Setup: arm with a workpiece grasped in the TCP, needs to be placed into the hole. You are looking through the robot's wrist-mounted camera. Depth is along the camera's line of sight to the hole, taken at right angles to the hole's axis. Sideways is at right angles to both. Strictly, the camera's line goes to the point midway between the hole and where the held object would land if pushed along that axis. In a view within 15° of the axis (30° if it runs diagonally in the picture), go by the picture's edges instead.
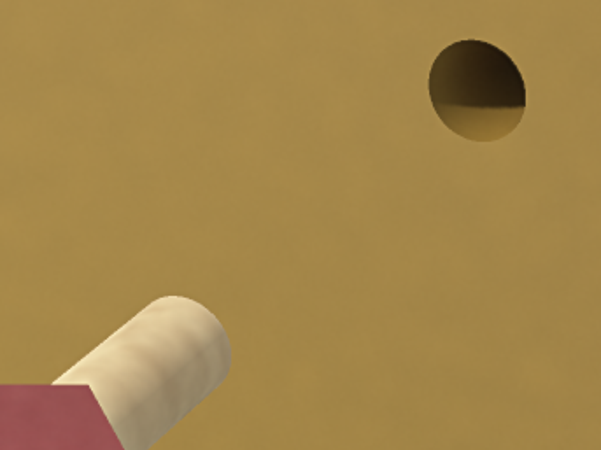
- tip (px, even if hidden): (191, 338)
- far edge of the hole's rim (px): (439, 117)
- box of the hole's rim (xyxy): [428, 39, 525, 141]
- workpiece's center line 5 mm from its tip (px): (135, 386)
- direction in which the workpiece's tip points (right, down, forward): [0.57, -0.45, 0.68]
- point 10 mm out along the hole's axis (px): (376, 159)
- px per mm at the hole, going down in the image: 19.7
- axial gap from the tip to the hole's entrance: 25.7 mm
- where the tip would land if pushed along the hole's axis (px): (471, 141)
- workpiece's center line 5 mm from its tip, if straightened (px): (125, 384)

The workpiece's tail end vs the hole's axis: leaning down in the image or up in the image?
down

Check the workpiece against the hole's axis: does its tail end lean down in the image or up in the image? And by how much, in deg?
down, 3°

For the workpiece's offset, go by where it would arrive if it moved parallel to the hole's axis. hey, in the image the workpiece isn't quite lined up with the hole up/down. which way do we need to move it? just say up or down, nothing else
up

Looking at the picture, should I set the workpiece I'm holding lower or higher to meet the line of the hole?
higher

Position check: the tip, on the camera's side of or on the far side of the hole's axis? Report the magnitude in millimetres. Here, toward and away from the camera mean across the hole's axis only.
far side, 2.0 mm

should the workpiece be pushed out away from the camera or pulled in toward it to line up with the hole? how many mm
pulled in toward the camera, 2.0 mm

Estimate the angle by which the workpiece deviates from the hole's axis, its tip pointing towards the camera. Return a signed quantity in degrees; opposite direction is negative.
-4

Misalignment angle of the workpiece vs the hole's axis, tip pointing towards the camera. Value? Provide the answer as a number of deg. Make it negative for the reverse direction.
-4
